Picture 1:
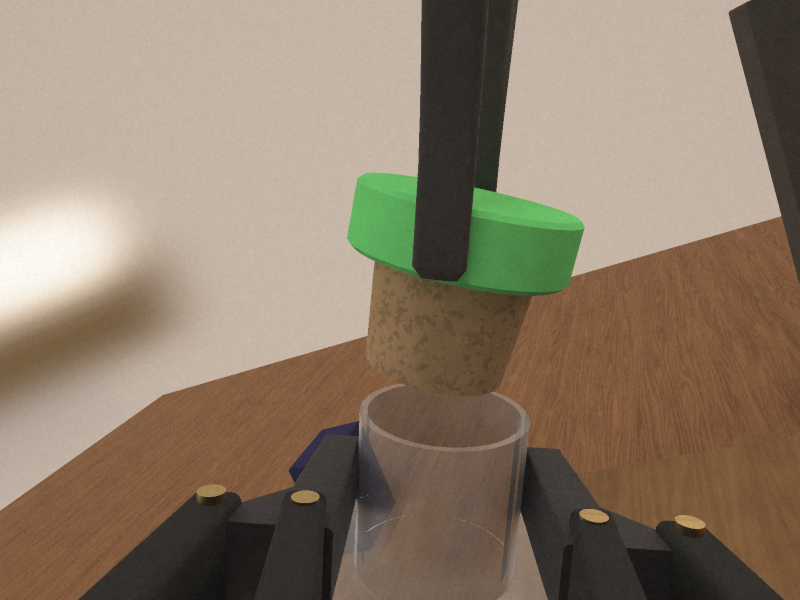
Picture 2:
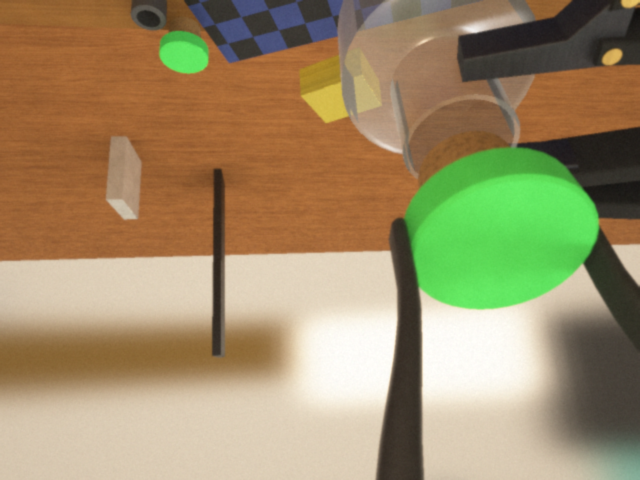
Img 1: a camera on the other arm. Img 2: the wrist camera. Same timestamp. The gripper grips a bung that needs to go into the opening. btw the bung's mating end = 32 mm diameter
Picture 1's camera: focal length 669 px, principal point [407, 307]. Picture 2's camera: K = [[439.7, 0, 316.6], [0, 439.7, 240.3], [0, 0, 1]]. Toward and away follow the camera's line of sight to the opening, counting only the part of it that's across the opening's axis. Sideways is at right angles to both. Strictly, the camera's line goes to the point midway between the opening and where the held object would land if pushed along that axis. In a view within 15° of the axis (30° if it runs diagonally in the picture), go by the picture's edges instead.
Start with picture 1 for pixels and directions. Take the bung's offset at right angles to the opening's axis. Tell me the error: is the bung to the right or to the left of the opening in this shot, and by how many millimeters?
To the left, 2.9 millimeters
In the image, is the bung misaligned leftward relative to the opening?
Yes
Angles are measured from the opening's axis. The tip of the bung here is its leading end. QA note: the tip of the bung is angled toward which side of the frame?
Left
